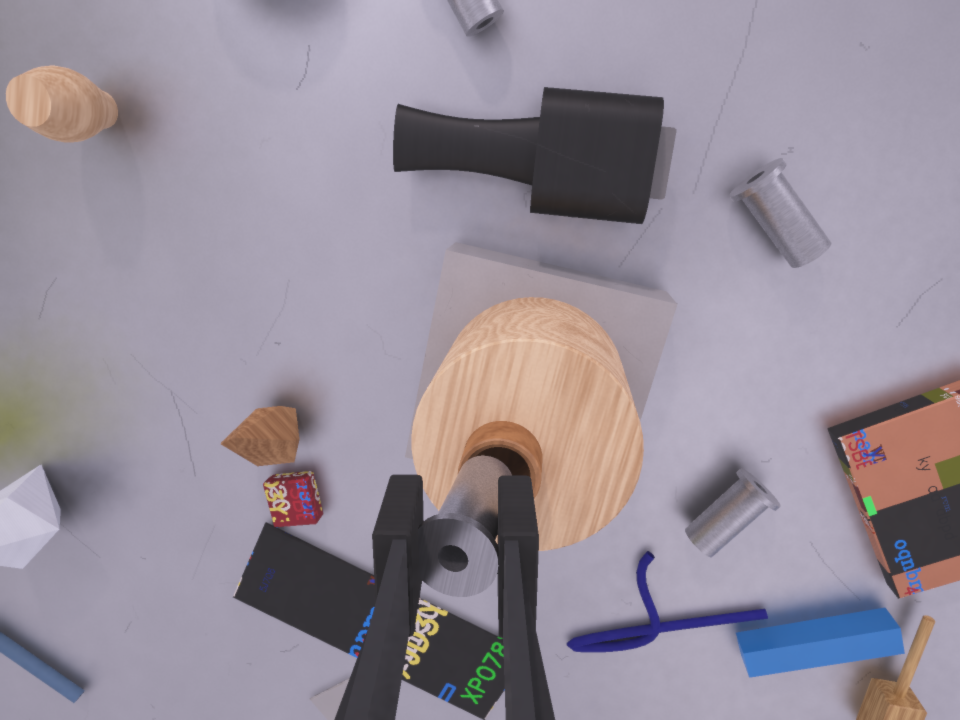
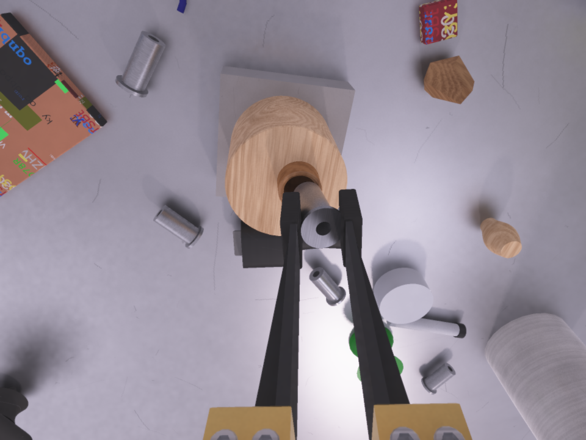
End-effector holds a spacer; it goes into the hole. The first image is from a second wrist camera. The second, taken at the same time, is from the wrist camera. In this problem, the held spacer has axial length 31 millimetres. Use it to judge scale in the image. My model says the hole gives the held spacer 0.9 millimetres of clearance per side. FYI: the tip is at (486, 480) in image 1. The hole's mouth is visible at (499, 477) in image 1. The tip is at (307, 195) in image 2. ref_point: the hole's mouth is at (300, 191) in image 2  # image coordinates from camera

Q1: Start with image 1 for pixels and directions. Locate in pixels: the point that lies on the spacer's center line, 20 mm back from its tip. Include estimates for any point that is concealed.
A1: (466, 527)

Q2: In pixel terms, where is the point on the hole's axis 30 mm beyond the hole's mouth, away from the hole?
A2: (485, 547)

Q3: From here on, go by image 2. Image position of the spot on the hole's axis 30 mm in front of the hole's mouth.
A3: (307, 226)

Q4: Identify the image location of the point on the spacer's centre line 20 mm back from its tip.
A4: (317, 215)

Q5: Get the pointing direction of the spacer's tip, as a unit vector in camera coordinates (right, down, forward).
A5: [-0.18, -0.48, 0.86]

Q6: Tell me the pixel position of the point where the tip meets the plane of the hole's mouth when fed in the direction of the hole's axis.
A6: (306, 192)

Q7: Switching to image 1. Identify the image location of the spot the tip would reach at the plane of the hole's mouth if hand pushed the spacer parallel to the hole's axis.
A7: (487, 475)

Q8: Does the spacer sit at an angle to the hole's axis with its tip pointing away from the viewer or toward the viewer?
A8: Toward

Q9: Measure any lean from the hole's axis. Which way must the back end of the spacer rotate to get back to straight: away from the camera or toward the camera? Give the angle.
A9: Toward the camera, 3.4°

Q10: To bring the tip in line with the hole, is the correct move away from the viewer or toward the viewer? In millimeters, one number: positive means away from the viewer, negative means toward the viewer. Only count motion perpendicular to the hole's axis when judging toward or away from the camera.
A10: 0

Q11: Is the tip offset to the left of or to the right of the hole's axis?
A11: Left

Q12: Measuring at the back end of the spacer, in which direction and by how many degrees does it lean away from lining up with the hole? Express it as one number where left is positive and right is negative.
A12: +5.5°

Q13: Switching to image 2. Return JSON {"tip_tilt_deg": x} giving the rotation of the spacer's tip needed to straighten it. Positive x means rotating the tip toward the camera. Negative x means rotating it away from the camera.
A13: {"tip_tilt_deg": 1.6}

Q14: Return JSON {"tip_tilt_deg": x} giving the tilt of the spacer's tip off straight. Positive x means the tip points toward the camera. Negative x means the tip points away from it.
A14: {"tip_tilt_deg": -1.6}
